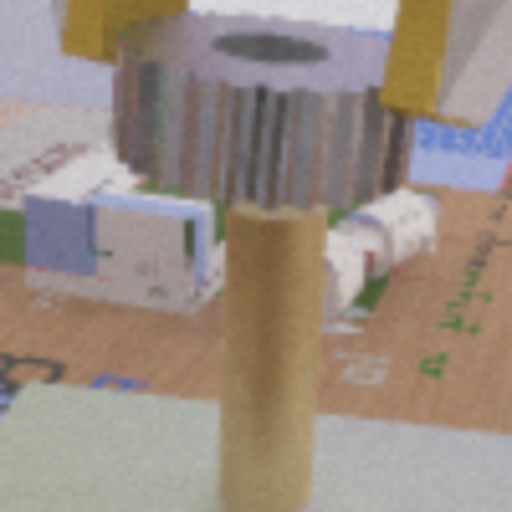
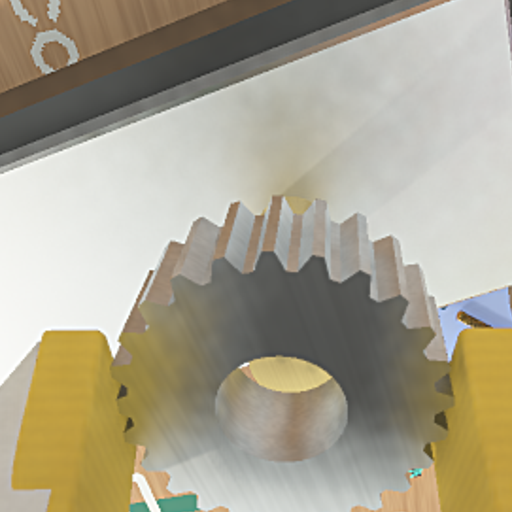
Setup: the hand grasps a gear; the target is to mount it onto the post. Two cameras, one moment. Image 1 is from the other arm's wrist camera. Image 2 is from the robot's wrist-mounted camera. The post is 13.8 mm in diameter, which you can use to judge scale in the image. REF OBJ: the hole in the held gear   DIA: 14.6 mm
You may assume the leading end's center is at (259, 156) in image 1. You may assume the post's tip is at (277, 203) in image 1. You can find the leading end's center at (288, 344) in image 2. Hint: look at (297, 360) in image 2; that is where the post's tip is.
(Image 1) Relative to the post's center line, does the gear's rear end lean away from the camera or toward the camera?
toward
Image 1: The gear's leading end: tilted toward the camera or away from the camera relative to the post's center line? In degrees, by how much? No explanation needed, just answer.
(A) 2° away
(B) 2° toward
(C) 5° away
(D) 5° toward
A
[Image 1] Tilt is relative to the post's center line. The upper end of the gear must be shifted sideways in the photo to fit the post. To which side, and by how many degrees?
Left, 3°
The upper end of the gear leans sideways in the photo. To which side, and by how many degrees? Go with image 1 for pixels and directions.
Right, 3°
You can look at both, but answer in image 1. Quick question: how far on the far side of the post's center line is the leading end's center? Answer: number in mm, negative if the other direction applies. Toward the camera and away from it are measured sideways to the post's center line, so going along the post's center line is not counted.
-7.7
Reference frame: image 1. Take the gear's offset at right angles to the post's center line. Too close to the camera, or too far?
Too close.
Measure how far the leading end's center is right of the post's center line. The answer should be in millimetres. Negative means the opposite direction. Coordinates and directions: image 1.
-2.6
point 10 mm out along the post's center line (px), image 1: (280, 130)
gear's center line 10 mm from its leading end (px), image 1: (267, 79)
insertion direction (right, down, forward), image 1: [-0.04, 0.93, 0.37]
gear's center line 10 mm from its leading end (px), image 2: (283, 391)
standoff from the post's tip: 8.8 mm
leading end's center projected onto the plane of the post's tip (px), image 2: (287, 310)
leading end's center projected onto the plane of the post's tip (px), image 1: (257, 222)
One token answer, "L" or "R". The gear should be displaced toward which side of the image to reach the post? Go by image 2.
R
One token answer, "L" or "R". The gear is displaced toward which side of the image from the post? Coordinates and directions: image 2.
L
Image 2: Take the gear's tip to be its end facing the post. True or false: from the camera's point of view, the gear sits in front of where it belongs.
True
